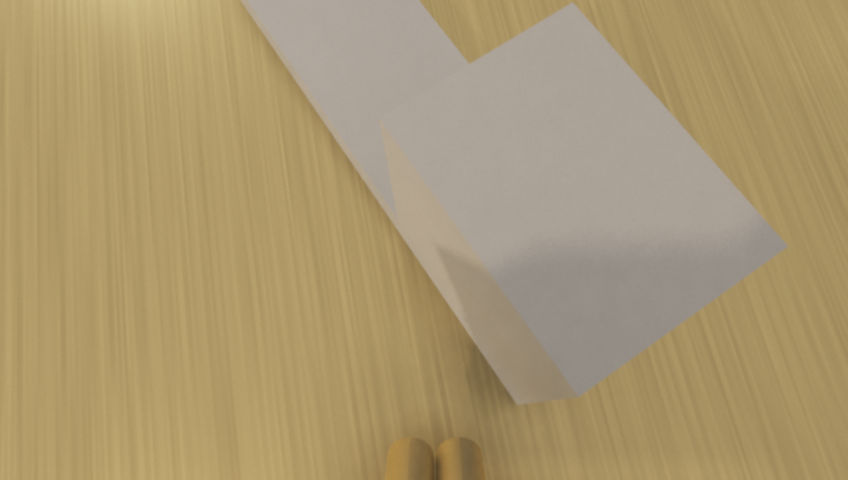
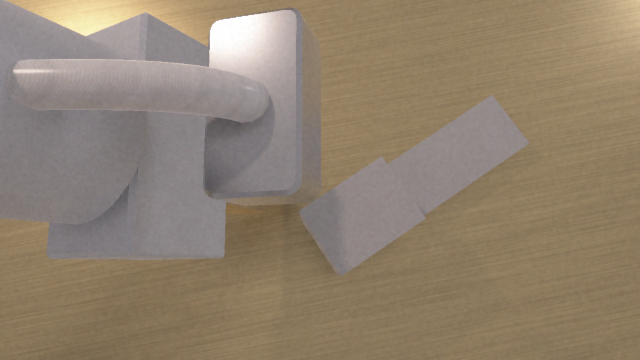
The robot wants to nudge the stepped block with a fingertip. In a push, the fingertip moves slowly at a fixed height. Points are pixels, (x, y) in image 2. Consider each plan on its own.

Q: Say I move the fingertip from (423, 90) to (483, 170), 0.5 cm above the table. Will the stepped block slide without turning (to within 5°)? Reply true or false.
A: false

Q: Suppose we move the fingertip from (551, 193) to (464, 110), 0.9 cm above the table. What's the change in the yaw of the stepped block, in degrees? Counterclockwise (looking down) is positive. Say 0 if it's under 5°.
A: 27

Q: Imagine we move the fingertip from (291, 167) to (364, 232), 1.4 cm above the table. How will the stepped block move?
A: It slides, and turns counterclockwise by about 25° (seen from above).

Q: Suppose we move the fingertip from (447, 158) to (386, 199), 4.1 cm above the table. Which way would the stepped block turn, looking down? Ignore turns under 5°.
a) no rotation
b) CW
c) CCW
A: a

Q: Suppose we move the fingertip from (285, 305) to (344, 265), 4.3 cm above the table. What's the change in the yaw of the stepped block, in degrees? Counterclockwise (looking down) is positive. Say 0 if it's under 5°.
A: 0

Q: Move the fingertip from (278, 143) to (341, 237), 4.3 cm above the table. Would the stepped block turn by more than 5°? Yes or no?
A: Yes

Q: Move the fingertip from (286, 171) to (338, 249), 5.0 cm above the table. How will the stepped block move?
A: It slides, and turns counterclockwise by about 25° (seen from above).

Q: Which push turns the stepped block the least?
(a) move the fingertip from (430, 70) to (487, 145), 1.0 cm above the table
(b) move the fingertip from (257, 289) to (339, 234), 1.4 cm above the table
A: (b)

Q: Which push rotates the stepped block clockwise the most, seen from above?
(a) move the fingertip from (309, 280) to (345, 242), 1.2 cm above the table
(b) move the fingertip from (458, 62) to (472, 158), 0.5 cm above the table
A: (b)
